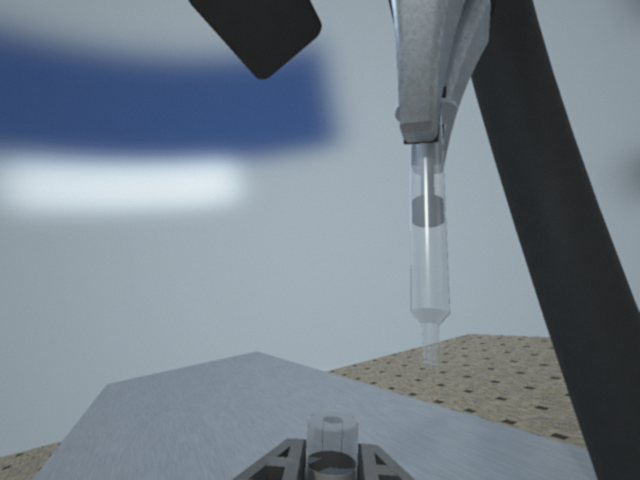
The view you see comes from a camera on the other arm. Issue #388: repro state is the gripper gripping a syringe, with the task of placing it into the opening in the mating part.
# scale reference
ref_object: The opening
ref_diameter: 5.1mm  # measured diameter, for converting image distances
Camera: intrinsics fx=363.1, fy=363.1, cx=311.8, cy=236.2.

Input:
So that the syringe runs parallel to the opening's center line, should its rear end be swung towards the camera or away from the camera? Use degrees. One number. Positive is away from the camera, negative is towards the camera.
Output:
-16
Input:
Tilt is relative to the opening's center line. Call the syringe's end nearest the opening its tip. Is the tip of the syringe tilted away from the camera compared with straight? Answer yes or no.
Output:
no
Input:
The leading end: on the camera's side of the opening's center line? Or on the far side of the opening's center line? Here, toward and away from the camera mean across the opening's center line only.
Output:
Camera's side
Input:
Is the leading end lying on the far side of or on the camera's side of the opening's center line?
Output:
Camera's side
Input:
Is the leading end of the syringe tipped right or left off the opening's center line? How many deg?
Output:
Left, 1°
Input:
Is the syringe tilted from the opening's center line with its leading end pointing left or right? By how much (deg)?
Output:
Left, 1°
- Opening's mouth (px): (332, 419)
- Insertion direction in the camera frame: [-0.04, 0.99, -0.13]
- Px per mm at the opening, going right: 3.9
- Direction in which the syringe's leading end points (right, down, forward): [-0.11, 0.91, -0.39]
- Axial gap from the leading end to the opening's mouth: 17.0 mm
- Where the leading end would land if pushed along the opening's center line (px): (431, 440)
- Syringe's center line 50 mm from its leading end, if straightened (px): (431, 159)
